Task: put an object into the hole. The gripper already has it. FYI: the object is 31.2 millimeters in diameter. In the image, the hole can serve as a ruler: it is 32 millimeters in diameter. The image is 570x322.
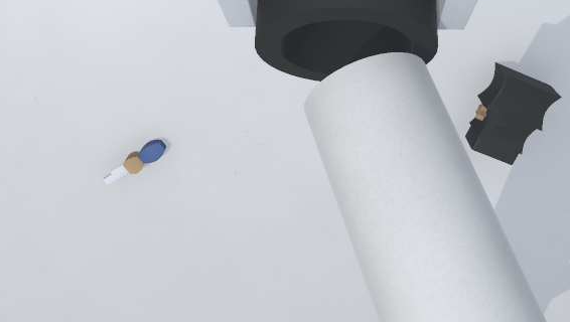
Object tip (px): (365, 90)
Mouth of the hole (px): (346, 49)
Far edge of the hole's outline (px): (346, 75)
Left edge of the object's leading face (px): (304, 109)
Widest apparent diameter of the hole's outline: 134 px
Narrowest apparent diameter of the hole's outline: 55 px
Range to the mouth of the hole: 16.3 cm
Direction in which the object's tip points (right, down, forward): [-0.32, -0.83, 0.46]
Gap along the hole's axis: 8.5 mm
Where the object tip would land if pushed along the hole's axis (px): (365, 58)
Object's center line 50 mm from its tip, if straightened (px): (365, 308)
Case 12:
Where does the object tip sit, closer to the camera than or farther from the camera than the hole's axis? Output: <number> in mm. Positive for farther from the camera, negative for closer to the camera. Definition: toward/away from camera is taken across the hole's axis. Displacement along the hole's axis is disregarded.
4.8
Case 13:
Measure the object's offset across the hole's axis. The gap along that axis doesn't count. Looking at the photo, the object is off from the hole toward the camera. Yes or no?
No
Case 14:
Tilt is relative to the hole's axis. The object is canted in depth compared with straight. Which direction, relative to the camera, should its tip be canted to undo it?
Toward the camera
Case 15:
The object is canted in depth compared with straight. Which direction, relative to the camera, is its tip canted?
Away from the camera
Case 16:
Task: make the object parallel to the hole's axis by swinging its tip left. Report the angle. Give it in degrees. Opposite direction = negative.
-20
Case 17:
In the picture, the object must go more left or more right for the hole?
More left
